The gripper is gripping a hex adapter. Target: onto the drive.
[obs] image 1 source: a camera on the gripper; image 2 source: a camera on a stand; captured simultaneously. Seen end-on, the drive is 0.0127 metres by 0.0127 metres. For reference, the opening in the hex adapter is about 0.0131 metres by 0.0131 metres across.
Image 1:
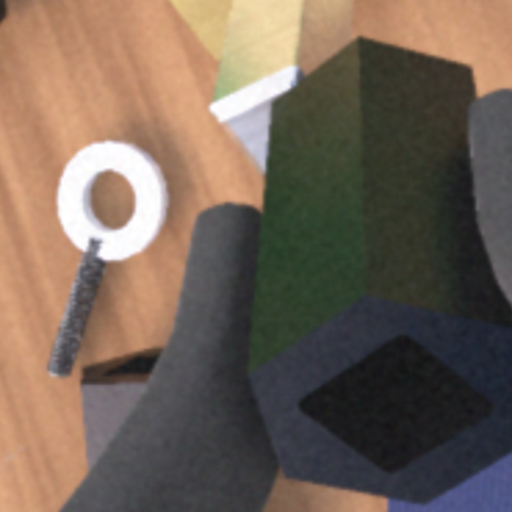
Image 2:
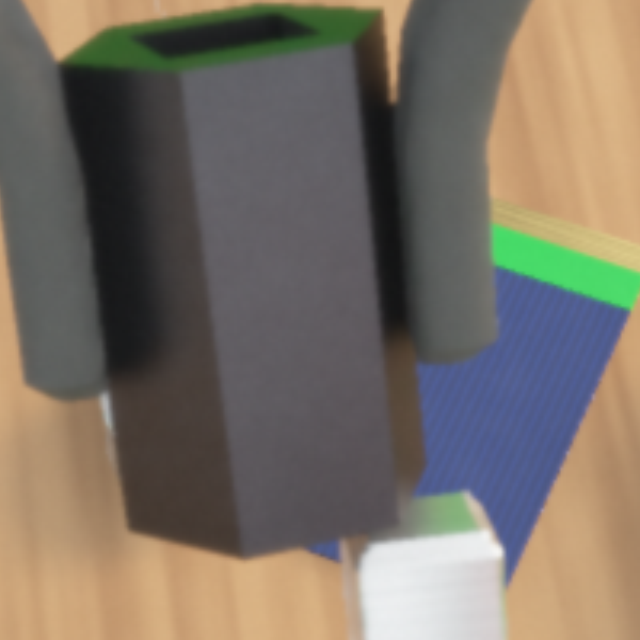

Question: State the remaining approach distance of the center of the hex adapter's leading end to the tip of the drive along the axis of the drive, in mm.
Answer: 1.0 mm

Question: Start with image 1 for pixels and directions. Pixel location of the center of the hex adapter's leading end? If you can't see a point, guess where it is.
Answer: [382, 129]

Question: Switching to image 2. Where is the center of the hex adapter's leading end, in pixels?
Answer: [280, 501]

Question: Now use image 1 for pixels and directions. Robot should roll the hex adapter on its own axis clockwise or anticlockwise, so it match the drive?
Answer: clockwise

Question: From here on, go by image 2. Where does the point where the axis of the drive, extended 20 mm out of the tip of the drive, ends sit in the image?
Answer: [402, 293]

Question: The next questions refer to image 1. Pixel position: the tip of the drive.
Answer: [278, 131]

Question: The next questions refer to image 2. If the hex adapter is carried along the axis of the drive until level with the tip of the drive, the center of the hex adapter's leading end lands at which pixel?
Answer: [281, 511]

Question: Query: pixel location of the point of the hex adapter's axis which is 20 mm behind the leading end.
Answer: [253, 278]

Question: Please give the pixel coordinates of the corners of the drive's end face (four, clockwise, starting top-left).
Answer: [349, 503], [467, 489], [488, 533], [365, 548]

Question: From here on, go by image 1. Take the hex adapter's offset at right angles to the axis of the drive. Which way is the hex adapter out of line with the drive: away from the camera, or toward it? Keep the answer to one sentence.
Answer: It is out of line toward the camera.

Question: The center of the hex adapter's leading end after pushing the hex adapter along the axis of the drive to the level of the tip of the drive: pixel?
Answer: [382, 124]

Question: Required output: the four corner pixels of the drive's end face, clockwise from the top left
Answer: [217, 118], [293, 81], [339, 144], [265, 178]

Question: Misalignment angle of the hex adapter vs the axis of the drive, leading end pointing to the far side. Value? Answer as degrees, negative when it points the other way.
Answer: 0

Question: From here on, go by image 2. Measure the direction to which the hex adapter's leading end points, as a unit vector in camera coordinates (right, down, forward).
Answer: [0.10, 0.90, 0.42]

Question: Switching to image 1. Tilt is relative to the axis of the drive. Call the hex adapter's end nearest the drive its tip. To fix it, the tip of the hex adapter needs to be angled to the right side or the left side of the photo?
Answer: It needs to be angled to the right side.

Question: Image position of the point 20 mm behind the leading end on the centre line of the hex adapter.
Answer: [388, 247]

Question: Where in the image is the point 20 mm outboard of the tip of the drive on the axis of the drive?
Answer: [264, 247]

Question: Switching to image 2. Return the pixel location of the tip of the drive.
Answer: [417, 518]
